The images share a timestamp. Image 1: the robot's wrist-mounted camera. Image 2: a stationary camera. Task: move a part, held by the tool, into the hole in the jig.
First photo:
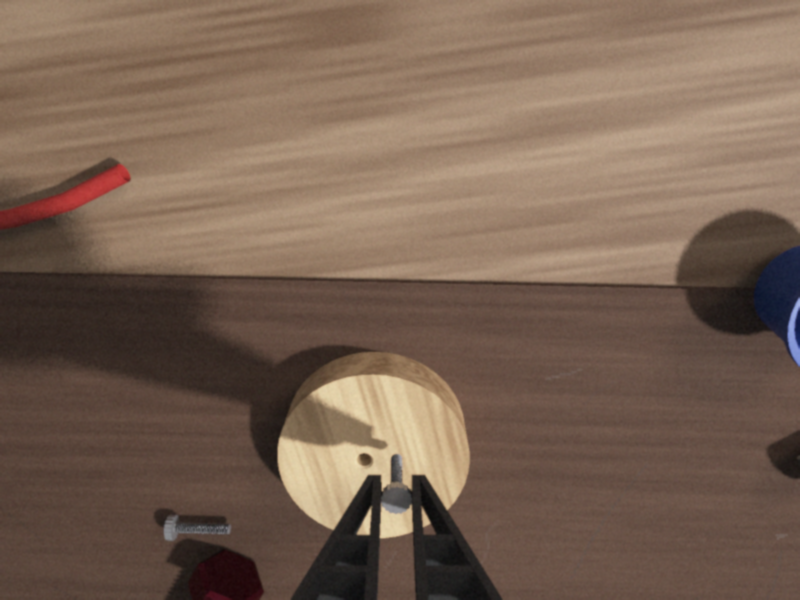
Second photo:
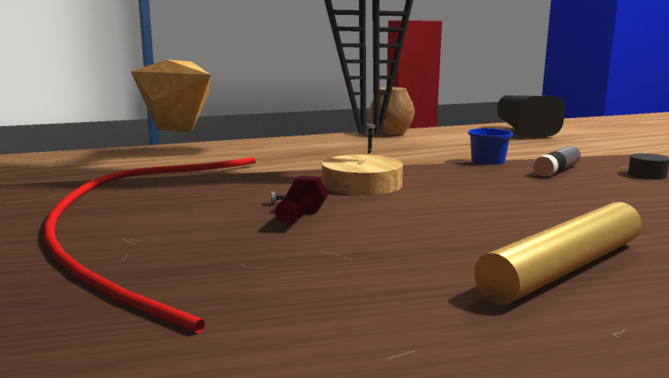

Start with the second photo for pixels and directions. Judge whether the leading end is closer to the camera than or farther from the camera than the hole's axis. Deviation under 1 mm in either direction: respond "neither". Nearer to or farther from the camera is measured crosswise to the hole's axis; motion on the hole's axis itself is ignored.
farther
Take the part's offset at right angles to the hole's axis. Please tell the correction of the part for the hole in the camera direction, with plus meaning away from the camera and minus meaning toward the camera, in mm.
-6.6 mm
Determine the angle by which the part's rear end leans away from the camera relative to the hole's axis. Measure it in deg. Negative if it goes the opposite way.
4
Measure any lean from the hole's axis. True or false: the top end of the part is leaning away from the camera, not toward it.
True
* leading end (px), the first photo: [396, 458]
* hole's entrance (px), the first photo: [364, 460]
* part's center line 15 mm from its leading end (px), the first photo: [396, 492]
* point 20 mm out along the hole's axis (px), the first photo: [358, 510]
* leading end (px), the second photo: [369, 153]
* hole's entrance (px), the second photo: [358, 163]
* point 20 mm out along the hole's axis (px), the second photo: [358, 131]
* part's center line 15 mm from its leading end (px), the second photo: [370, 129]
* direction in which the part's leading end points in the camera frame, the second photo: [0.00, 0.98, 0.20]
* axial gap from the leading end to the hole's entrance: 5.1 mm
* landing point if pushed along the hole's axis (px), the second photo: [369, 161]
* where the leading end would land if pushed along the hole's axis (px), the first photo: [396, 447]
